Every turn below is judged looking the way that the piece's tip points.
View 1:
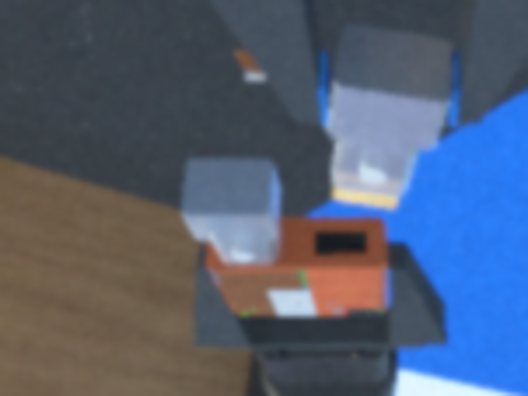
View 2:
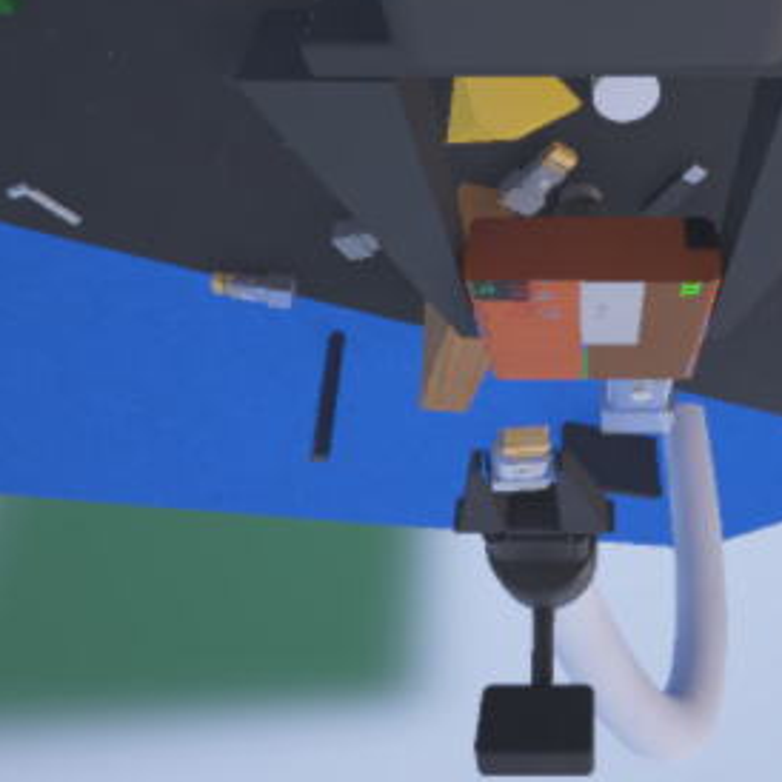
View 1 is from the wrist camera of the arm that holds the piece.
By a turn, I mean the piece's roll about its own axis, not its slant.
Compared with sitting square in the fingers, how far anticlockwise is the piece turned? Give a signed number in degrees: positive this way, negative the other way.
-6

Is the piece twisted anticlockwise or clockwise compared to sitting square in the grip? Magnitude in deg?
6° clockwise
